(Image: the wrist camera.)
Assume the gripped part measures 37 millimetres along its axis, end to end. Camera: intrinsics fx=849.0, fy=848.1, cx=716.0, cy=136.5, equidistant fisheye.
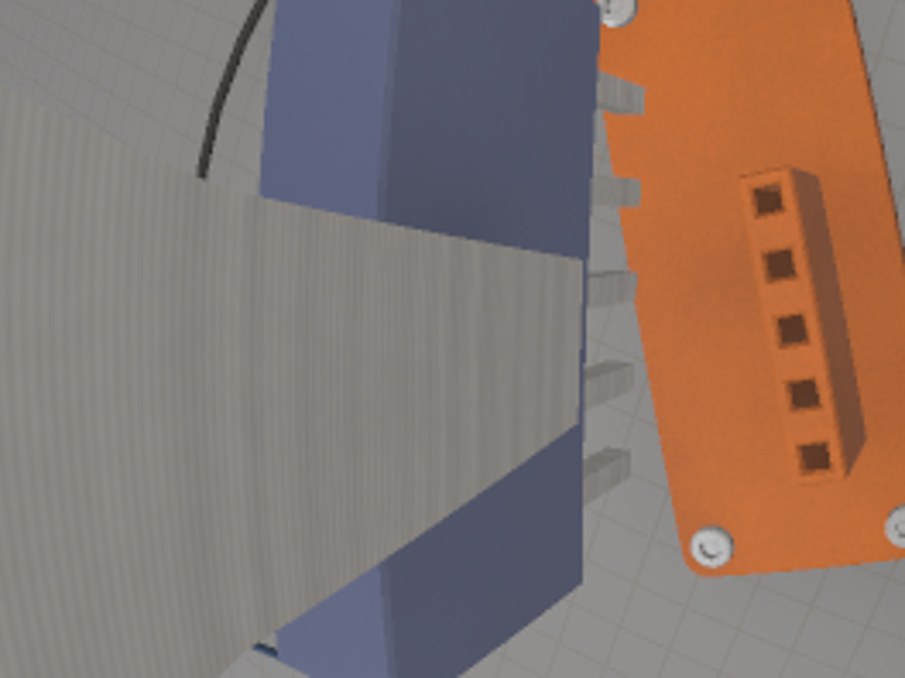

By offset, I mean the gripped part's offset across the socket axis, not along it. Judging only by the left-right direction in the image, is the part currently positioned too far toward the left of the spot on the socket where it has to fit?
Yes

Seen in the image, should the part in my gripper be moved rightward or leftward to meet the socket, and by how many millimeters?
Rightward, 8.5 mm

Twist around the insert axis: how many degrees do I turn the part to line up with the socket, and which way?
13°, counterclockwise

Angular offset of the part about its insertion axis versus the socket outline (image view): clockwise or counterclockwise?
clockwise

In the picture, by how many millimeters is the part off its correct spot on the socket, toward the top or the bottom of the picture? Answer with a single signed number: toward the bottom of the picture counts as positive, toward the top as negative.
-7.2 mm

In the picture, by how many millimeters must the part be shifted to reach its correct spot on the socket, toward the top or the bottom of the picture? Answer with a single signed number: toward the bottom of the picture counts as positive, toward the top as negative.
+7.2 mm
